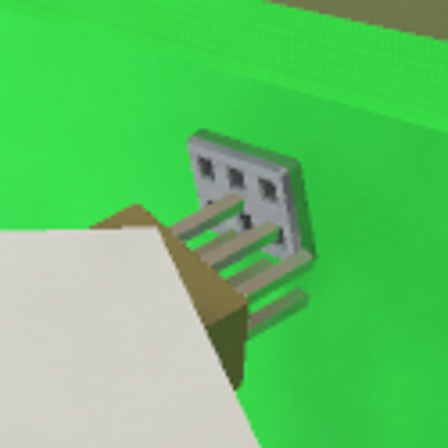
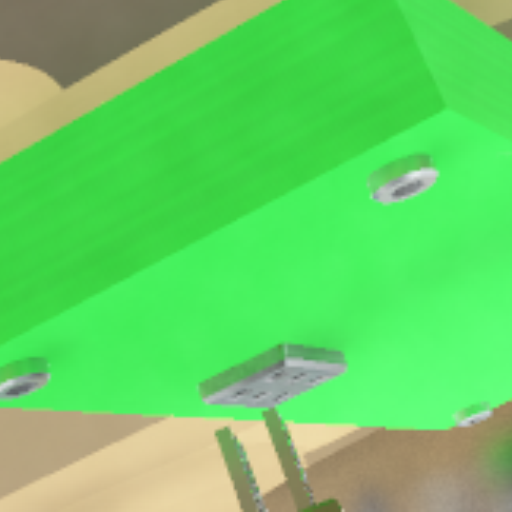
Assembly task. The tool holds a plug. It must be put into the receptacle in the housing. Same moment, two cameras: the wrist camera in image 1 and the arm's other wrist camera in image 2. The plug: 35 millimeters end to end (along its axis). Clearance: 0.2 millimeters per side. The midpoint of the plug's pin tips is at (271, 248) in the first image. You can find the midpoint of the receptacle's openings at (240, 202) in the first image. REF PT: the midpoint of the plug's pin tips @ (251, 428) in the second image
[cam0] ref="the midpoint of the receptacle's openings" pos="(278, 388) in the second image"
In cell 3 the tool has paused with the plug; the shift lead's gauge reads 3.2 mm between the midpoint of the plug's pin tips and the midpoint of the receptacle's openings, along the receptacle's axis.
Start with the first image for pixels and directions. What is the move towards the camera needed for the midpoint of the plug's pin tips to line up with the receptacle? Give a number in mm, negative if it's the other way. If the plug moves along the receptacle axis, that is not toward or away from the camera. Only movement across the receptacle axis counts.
-6.2
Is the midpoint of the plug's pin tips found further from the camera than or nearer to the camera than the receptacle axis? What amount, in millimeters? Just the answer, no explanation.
6.2 mm nearer
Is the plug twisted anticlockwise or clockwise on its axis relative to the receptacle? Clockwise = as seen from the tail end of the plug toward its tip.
clockwise
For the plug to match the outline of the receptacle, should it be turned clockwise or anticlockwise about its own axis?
anticlockwise
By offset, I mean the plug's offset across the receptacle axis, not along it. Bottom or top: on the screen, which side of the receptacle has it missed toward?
bottom
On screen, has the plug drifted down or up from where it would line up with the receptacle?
Down
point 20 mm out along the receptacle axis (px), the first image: (10, 323)
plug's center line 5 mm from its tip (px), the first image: (213, 280)
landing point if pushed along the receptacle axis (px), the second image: (236, 383)
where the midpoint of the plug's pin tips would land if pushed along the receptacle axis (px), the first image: (307, 228)
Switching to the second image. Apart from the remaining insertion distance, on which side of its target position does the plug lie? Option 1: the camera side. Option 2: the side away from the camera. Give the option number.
1
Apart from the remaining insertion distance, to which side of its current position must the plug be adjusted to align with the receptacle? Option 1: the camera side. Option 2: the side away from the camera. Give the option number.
2
